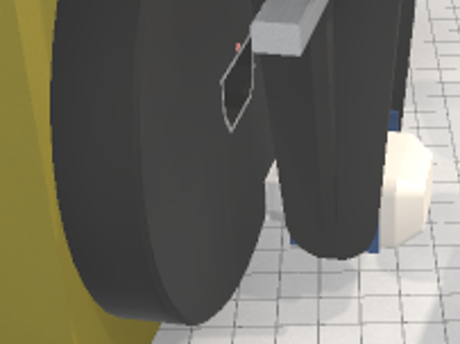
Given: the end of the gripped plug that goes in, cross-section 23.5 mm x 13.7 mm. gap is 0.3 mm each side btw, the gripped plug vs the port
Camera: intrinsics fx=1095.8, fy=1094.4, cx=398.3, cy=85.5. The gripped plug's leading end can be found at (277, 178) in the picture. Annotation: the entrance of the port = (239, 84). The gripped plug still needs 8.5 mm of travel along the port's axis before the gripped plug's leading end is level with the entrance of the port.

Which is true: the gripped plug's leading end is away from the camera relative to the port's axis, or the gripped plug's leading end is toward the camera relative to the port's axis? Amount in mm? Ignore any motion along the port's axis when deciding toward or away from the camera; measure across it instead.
12 mm away
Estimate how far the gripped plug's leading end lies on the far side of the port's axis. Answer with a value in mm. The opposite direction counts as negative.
12
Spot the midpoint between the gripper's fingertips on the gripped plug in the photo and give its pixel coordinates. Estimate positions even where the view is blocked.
(345, 214)
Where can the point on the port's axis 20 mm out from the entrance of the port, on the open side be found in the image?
(322, 91)
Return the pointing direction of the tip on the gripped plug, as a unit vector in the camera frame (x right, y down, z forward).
[-0.99, -0.08, 0.12]
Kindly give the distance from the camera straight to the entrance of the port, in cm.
26.3 cm
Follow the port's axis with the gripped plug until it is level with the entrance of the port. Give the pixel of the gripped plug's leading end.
(244, 175)
